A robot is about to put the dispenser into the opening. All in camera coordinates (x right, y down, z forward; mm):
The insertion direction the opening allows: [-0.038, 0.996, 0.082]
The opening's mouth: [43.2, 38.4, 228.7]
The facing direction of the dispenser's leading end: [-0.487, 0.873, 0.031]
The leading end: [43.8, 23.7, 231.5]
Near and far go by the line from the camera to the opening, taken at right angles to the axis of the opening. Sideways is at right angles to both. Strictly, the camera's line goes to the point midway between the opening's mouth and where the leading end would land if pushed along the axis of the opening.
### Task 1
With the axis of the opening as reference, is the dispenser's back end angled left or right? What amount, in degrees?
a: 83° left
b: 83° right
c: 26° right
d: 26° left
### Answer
c
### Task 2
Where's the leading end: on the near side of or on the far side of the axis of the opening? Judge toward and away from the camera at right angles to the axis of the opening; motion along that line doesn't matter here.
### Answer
Far side
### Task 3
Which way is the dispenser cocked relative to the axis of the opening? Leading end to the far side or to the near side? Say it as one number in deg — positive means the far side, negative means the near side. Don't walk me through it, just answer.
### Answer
-8
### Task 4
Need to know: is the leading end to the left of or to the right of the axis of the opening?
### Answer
Left
